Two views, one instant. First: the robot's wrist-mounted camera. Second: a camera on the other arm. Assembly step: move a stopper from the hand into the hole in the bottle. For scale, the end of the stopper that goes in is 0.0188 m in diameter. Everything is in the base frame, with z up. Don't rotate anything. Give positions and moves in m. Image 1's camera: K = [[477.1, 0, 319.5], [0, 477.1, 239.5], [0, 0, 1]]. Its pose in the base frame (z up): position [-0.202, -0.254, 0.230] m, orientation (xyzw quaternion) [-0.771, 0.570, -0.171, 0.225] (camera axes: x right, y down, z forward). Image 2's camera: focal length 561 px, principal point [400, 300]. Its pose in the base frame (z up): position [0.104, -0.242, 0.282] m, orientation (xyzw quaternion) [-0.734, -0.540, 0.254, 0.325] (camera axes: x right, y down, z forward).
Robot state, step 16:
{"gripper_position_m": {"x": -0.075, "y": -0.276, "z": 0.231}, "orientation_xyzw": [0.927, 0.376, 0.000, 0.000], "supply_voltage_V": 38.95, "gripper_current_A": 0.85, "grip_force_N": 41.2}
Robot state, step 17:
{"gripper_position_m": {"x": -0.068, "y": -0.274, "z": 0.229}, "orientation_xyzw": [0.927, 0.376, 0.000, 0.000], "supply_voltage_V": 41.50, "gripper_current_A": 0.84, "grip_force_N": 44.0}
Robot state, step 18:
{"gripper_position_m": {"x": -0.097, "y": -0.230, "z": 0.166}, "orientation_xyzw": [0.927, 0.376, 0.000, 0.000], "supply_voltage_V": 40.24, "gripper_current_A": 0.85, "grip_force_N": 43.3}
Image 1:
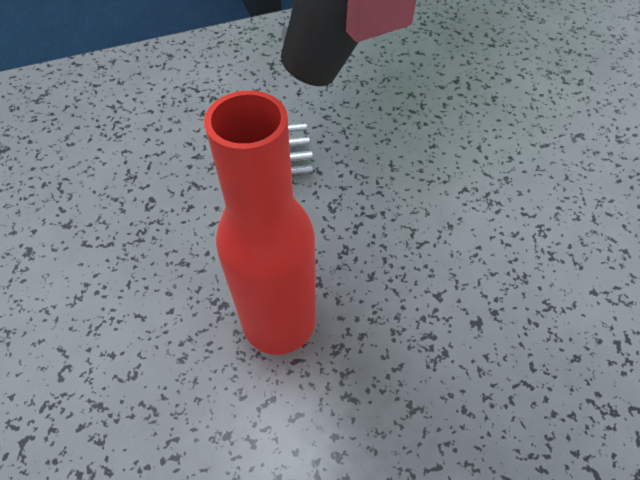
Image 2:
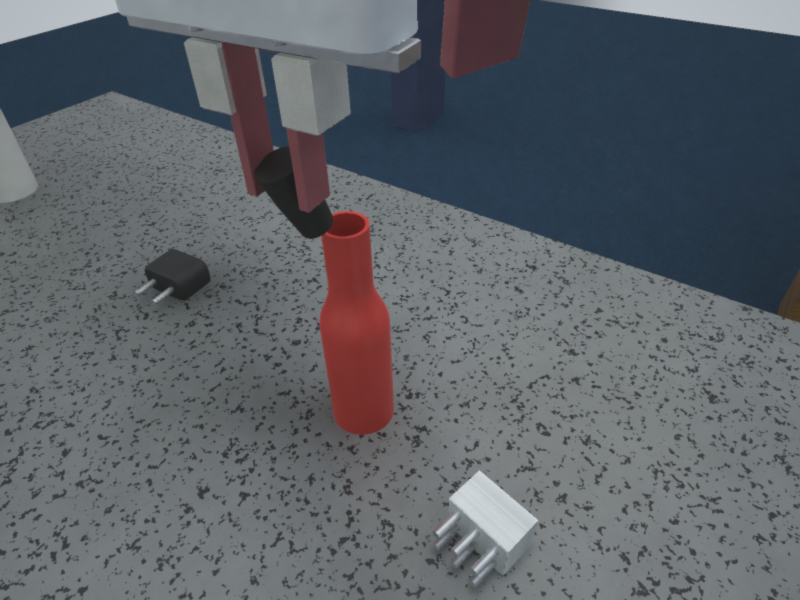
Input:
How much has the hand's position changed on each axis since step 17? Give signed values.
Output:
{"x": -0.029, "y": 0.044, "z": -0.063}
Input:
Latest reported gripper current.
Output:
0.85 A
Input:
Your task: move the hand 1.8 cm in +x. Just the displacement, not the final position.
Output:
{"x": 0.018, "y": 0.000, "z": 0.000}
